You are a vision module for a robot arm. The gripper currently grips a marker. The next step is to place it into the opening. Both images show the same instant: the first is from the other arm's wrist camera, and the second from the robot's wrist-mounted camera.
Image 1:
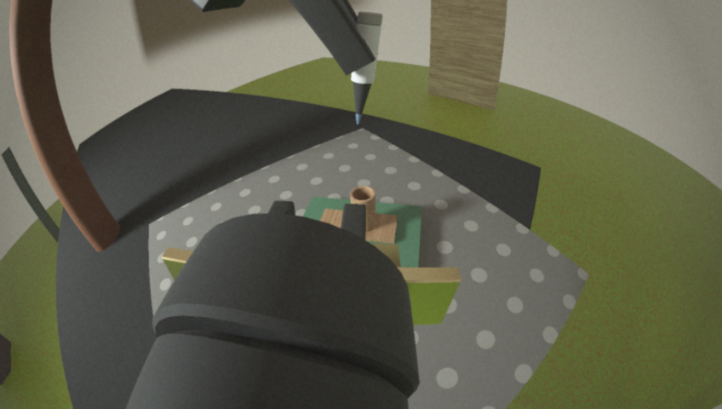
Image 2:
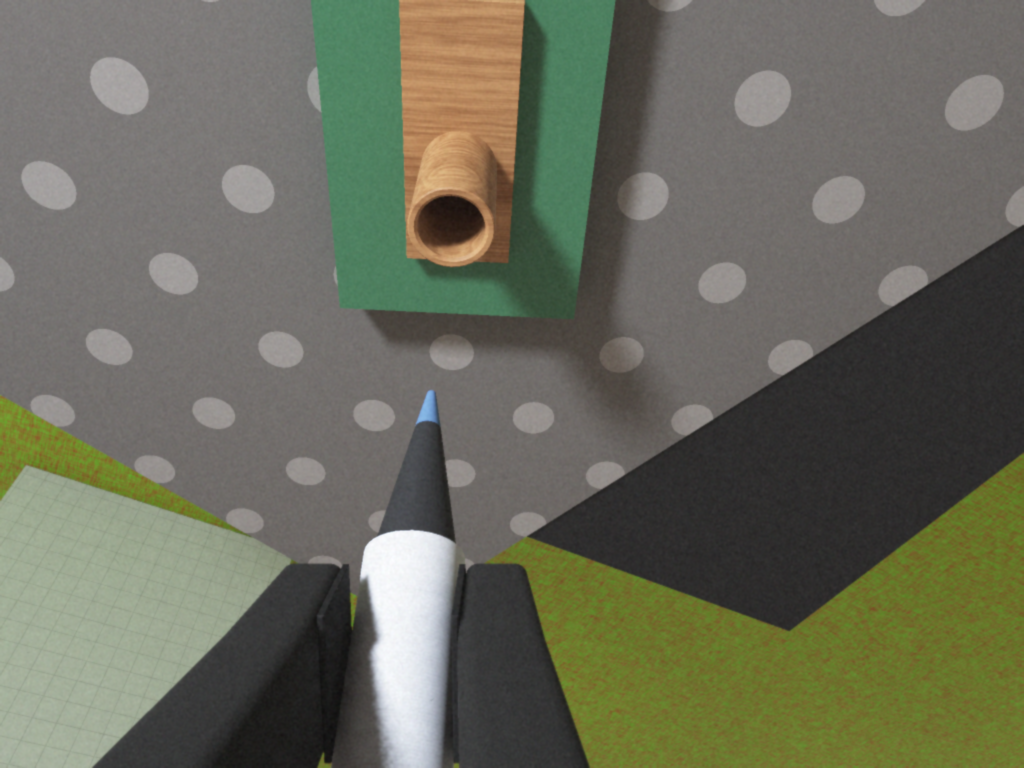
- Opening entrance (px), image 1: [362, 193]
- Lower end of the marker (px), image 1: [357, 123]
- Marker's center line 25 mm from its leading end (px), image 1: [361, 94]
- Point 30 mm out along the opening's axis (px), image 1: [360, 166]
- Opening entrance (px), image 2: [451, 229]
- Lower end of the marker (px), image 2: [431, 393]
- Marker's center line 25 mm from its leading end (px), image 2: [420, 499]
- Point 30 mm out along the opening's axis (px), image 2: [443, 286]
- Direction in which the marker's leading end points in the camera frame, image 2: [0.01, -0.73, 0.68]
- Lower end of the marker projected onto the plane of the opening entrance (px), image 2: [453, 228]
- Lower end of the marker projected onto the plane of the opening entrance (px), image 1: [362, 193]
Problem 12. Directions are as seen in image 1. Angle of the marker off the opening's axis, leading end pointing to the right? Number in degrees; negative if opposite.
-9
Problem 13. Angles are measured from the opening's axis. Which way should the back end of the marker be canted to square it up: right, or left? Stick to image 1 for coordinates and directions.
It should be canted left.
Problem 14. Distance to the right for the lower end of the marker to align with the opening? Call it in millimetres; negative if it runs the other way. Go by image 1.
0.0
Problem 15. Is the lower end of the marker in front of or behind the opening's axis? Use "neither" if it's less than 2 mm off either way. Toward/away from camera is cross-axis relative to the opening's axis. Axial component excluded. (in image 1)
neither
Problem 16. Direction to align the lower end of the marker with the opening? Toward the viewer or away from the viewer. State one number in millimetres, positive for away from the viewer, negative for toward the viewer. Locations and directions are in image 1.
-0.5
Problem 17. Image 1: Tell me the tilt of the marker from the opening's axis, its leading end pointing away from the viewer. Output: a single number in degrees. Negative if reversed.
2
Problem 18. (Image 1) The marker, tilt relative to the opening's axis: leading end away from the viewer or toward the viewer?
Away
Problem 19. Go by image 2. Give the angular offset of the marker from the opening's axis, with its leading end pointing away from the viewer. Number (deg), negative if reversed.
-9
